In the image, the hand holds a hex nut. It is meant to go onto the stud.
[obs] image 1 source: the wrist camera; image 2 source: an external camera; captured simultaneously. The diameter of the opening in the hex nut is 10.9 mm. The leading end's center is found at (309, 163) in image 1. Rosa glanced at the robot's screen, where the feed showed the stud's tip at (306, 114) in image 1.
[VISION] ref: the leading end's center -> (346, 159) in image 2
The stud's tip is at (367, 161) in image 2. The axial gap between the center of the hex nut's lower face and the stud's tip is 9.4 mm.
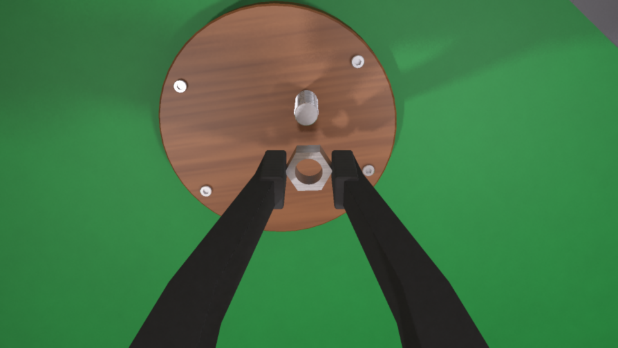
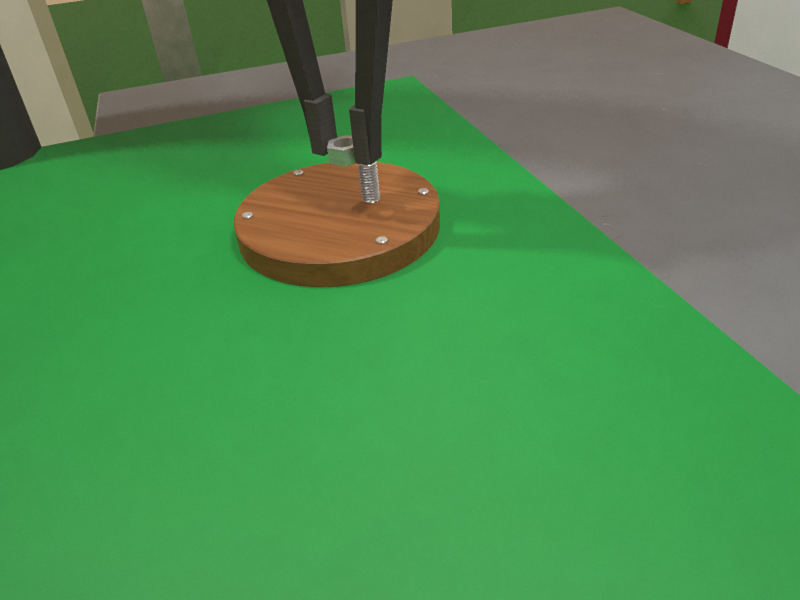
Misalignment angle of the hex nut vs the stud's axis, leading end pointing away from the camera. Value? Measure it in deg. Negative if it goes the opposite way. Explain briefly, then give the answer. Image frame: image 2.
Leading end at (346, 159)
10 mm back along its center line: (343, 139)
If it were straight, that would be at (344, 139)
The difference has a component of 0.2 px farther from the camera
At about 0.84 px/mm, that's 0.2 / 0.84 = 0.2 mm
Its tail end leans asin(0.2 / 10) = 1° that way, so its leading end points closer to the camera
Final answer: -1

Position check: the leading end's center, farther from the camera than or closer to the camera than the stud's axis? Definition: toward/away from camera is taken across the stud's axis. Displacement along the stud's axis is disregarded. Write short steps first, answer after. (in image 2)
Image 2: leading end at (346, 159), stud at (367, 161)
Image 1: leading end at (309, 163), stud at (306, 114)
Let g be the gap along the axis, d the offset away from image 2's camera, and s the offset to the right in image 2
s ≈ -10.0 mm
In image 2 it looks 2.2 mm out along the axis: 0.91 g + 0.42 d + 0.01 s = 2.2
In image 1 it looks 19.6 mm out along the axis: 0.29 g - 0.74 d - 0.61 s = 19.6
Solving: g = 9.3 mm, d = -14.6 mm
Final answer: Closer

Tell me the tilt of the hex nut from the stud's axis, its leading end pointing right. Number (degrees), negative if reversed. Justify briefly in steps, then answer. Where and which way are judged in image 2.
Leading end at (346, 159)
10 mm back along its center line: (343, 139)
If it were straight, that would be at (344, 139)
The difference has a component of 0.5 px left
At about 2.08 px/mm, that's 0.5 / 2.08 = 0.2 mm
Its tail end leans asin(0.2 / 10) = 1° that way, so its leading end points right
Final answer: 1

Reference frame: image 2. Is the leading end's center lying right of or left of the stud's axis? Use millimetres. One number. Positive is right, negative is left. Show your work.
Leading end at (346, 159), stud at (367, 161)
Gap along the axis ≈ 9.4 mm
Pushed straight on, it lands at (349, 176)
Its miss has a component of 19.6 px left
Scale that way ≈ 1.97 px/mm
Offset = 19.6 / 1.97 = 9.9 mm
Final answer: -9.9

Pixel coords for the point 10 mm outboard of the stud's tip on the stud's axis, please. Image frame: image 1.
(306, 121)

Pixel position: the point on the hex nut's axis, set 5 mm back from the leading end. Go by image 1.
(308, 168)

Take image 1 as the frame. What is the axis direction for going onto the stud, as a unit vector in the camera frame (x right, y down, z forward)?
[0.00, -0.40, 0.92]

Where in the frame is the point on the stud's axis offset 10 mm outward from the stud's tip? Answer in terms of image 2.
(365, 143)

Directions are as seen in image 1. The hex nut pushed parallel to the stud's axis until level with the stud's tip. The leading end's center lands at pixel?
(309, 155)

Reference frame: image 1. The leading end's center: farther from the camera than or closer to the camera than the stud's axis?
Farther

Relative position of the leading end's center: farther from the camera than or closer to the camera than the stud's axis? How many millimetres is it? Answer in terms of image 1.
17.7 mm farther
